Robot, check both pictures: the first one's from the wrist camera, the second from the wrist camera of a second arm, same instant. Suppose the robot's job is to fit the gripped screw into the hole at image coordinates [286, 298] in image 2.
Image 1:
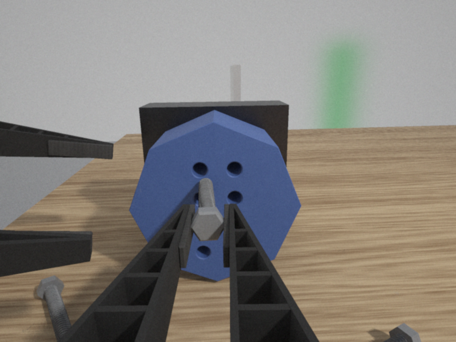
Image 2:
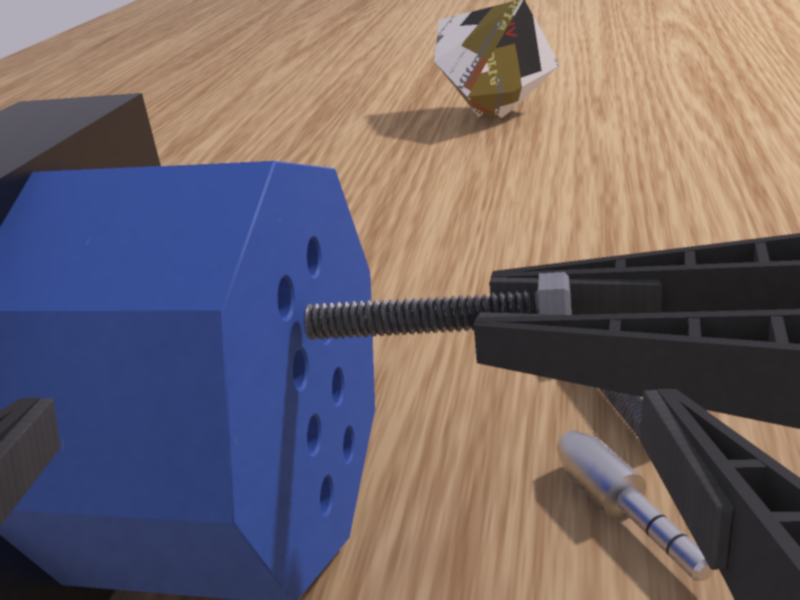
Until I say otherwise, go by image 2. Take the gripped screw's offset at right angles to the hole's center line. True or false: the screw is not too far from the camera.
False

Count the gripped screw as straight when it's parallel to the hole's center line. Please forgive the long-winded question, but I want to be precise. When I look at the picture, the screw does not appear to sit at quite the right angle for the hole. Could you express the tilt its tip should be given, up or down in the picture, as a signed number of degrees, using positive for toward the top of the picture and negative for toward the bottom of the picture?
+3°

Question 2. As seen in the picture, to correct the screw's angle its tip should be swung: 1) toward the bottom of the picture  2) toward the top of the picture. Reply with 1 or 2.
2

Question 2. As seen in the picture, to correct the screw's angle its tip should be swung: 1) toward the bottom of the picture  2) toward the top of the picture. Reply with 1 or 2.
2

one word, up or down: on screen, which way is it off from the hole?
down

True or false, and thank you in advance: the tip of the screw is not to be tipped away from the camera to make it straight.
False

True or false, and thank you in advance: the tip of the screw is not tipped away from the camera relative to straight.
True
